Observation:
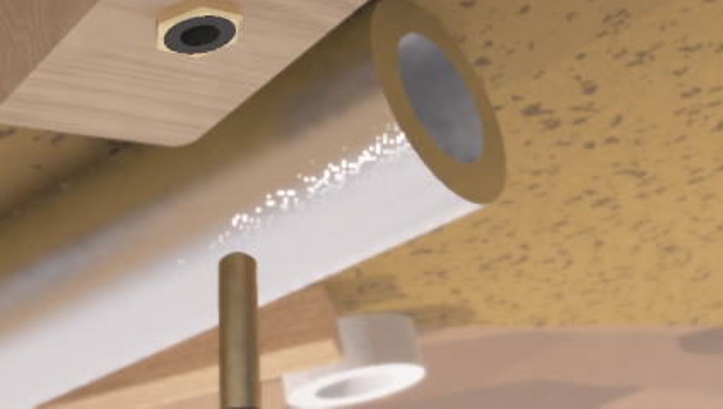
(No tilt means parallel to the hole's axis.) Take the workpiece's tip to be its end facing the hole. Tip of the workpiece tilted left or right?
Right

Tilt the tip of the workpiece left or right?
Left

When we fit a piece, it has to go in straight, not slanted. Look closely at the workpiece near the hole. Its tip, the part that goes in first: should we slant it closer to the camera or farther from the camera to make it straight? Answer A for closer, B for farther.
A

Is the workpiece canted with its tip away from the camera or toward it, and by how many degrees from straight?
Tip away from the camera, 15°

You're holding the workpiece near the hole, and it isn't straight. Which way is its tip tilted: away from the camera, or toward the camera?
away
